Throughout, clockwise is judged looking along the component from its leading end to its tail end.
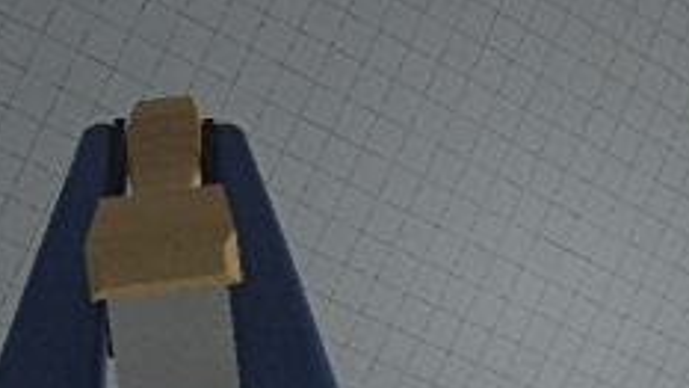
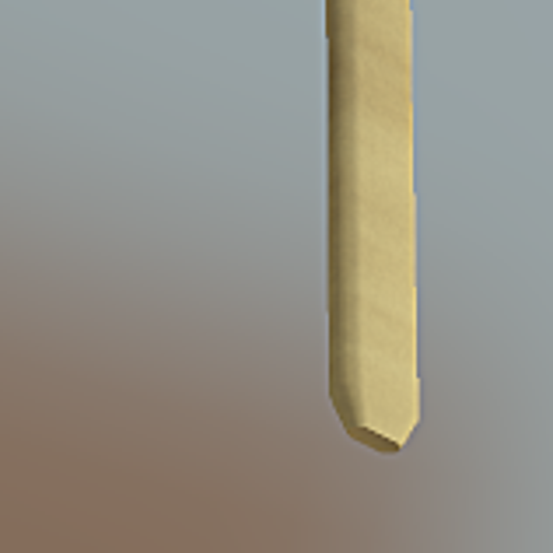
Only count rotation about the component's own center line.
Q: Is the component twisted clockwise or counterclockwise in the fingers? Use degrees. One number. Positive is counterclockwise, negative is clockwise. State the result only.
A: -7
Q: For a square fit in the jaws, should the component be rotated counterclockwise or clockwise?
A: counterclockwise
